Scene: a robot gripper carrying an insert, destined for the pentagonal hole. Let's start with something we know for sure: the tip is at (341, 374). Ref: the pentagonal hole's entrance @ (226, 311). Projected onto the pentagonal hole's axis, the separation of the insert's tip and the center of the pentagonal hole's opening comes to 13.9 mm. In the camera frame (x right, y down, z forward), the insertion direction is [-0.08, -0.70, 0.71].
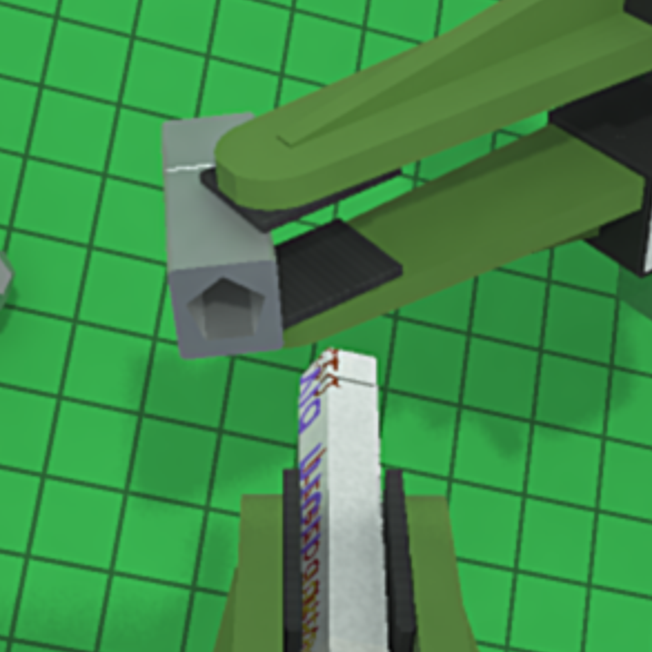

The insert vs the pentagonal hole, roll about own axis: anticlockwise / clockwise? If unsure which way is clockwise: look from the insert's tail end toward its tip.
Anticlockwise

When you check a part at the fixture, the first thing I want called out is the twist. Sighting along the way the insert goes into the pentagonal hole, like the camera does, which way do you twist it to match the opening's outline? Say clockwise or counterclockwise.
clockwise

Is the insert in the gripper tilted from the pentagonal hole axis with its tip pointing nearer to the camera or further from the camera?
Nearer

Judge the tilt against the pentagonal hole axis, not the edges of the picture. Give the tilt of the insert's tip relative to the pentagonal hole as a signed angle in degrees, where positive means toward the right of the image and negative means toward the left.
+6°

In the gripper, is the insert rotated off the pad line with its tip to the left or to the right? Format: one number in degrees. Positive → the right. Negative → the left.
1

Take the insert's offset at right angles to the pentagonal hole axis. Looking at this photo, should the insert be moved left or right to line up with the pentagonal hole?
It should be moved left.

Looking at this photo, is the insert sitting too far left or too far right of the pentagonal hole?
It's sitting too far right.
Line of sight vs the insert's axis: 41°
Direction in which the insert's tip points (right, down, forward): [0.02, -0.74, 0.68]
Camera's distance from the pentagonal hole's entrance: 16.1 cm
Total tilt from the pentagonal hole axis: 6°
